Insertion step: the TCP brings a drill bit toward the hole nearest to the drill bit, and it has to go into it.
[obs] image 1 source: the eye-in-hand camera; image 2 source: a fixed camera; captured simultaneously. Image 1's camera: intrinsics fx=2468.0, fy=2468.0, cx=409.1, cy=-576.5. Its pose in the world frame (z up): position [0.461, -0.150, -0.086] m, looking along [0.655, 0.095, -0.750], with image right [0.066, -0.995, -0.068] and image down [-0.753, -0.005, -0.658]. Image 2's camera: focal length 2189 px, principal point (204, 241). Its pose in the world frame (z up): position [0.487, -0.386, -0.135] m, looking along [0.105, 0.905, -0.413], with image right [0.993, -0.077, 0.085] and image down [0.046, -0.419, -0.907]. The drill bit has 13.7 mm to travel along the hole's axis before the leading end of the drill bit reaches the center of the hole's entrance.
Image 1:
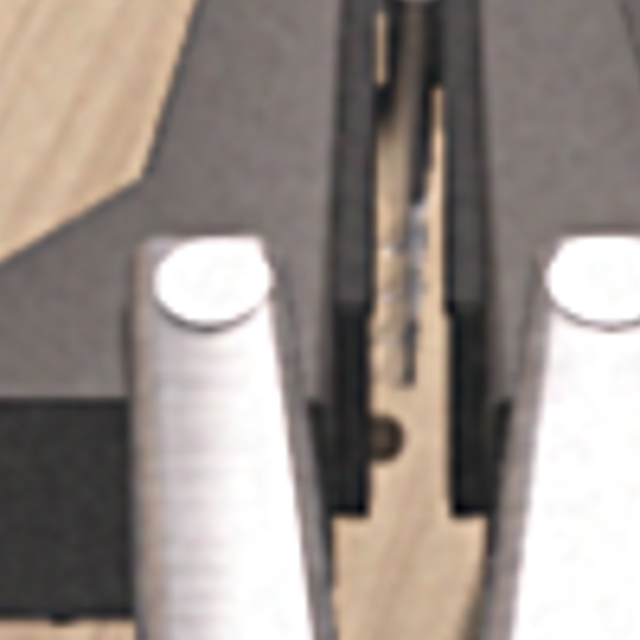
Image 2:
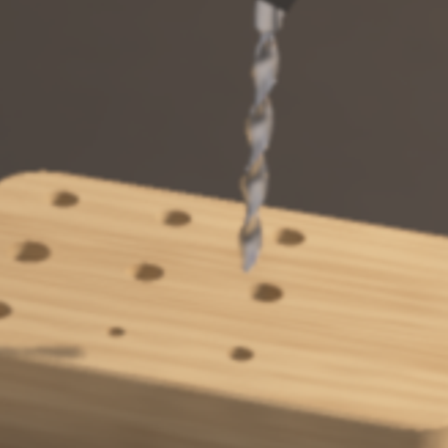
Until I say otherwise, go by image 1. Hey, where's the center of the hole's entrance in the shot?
(380, 438)
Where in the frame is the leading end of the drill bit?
(393, 377)
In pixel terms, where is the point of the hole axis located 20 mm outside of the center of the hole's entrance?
(377, 340)
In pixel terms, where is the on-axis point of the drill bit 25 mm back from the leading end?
(401, 239)
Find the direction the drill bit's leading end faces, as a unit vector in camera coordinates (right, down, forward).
[-0.02, 0.63, 0.77]
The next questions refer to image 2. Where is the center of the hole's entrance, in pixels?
(240, 353)
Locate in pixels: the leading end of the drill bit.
(247, 266)
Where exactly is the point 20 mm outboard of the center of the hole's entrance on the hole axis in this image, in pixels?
(252, 219)
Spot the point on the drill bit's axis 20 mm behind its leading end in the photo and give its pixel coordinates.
(259, 127)
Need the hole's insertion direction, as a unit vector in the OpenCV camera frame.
[-0.07, 0.88, 0.48]
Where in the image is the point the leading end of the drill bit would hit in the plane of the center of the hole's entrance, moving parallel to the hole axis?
(239, 358)
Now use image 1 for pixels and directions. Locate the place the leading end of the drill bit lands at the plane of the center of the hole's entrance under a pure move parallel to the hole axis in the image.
(394, 442)
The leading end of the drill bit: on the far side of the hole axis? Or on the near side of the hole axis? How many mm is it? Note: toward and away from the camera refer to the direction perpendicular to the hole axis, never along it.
0 mm
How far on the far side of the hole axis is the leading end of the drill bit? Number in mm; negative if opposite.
0
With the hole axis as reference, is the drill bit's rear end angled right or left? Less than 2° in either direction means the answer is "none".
none
